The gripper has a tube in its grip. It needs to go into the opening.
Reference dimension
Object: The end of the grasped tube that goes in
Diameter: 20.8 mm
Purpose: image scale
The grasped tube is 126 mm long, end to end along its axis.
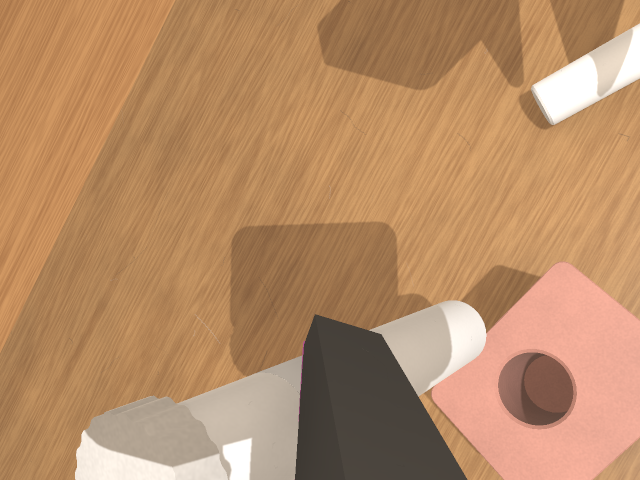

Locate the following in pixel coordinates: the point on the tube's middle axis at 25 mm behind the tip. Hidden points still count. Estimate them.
(423, 347)
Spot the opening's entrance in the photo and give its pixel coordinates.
(534, 388)
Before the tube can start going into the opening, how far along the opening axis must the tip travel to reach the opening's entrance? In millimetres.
Unclear from nearly end-on: about 0 to 21 mm. A side view would help.
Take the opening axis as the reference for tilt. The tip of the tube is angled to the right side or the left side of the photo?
It is angled to the right side.
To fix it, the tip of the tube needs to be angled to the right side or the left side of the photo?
It needs to be angled to the left side.
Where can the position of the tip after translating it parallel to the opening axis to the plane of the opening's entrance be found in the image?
(463, 332)
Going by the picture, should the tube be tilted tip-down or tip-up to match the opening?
tip-down
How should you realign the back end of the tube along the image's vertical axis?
Tilt it up
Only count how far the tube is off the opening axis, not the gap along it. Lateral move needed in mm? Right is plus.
21.5 mm
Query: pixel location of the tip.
(456, 331)
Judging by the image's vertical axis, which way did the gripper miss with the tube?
Up
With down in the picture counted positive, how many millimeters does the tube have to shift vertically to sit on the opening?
18.1 mm
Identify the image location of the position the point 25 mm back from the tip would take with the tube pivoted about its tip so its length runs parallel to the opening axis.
(433, 326)
